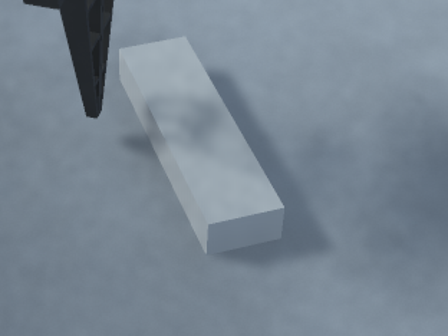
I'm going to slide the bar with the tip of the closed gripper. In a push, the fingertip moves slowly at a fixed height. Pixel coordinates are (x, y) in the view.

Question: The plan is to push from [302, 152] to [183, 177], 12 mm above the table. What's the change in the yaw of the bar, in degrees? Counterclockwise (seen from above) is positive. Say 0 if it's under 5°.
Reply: -28

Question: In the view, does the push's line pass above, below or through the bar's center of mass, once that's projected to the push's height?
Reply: Below it

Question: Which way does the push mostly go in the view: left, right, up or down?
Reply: left
